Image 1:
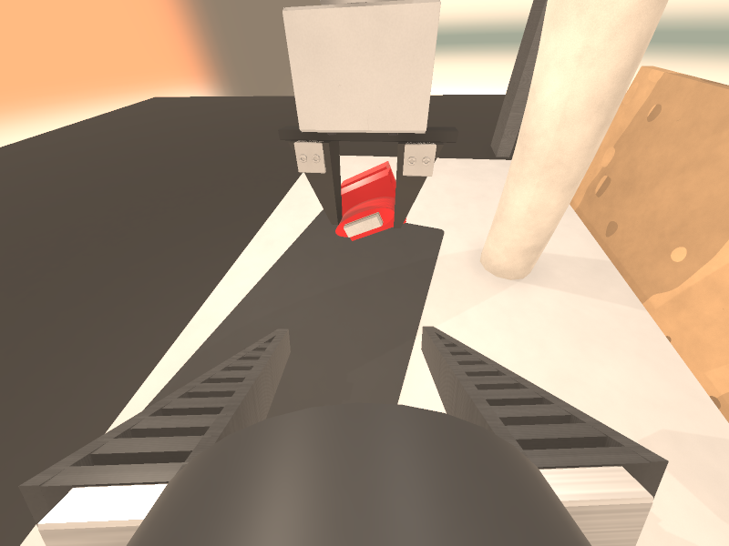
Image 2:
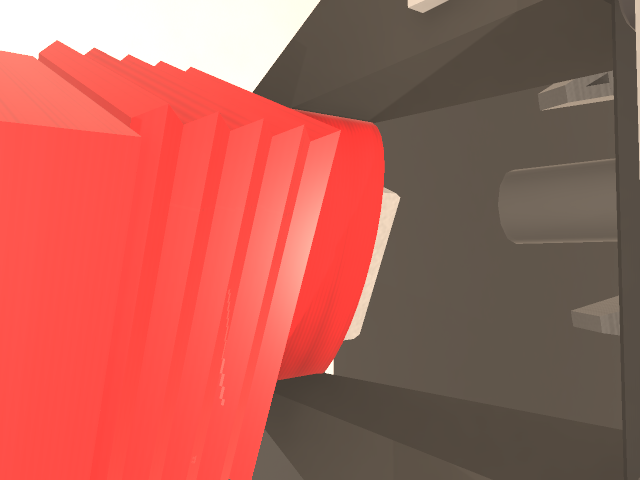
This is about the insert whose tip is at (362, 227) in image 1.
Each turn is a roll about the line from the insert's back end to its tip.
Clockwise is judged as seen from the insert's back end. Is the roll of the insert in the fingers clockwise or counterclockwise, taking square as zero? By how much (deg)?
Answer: 24 degrees clockwise
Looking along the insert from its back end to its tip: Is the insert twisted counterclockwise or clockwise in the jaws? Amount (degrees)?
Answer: 24 degrees clockwise
